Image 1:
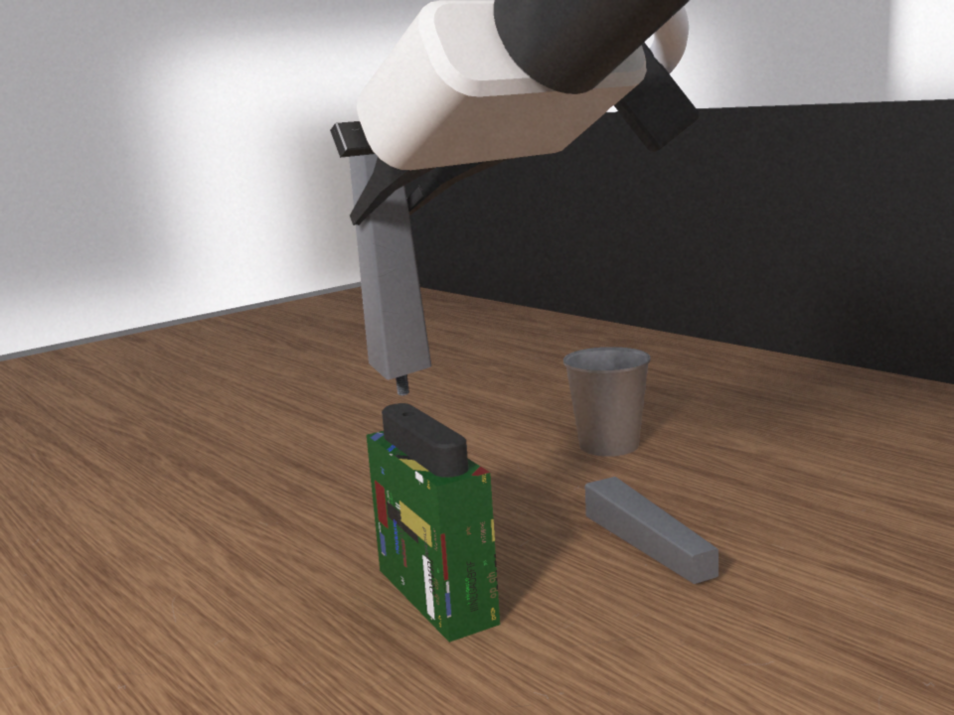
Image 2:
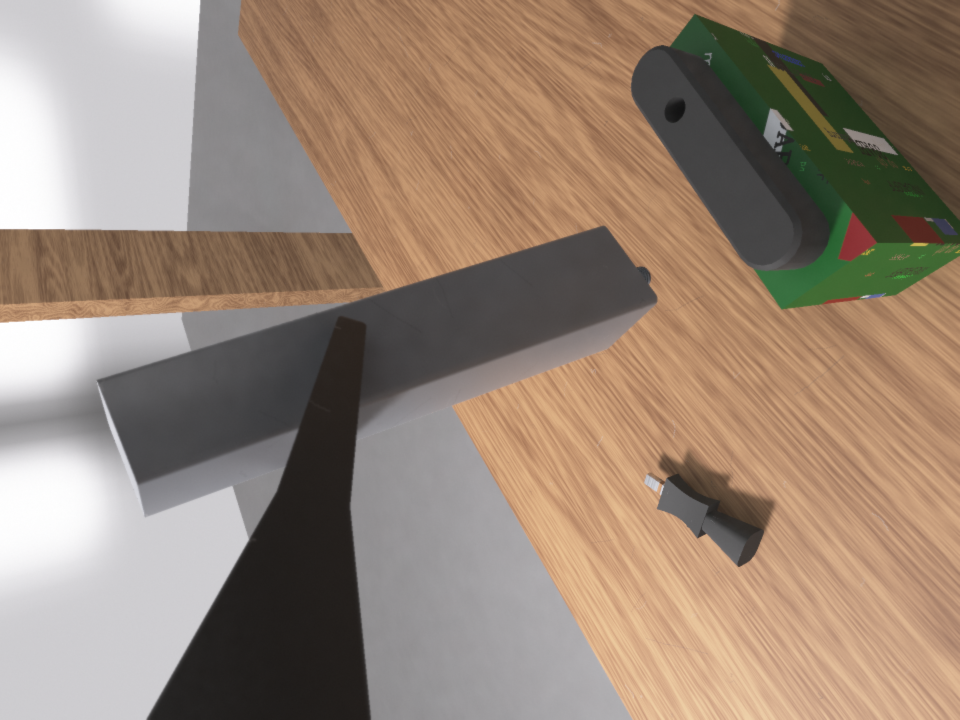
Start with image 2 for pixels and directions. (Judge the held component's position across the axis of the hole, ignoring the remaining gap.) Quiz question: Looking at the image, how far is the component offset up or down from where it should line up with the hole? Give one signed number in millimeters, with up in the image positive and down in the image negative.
-46 mm
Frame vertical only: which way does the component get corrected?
Toward the top
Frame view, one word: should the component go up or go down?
up
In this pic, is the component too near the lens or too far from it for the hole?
Too near
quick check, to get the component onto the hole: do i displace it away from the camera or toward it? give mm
away from the camera, 20 mm
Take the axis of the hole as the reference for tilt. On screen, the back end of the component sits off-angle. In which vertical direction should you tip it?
Up
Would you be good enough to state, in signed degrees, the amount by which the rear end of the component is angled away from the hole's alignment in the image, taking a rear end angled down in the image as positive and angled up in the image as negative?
+9.9°
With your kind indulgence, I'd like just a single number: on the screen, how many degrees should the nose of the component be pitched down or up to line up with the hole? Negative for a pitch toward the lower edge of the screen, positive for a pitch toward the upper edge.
-9.9°
